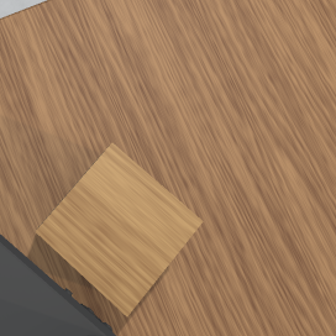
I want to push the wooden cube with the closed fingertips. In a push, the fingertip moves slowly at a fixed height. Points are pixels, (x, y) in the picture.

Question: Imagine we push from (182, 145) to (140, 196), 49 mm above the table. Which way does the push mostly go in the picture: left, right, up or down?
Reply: down

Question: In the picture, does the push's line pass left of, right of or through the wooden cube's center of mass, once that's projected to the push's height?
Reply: Through it

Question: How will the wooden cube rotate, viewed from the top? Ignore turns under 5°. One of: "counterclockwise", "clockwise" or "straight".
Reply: straight
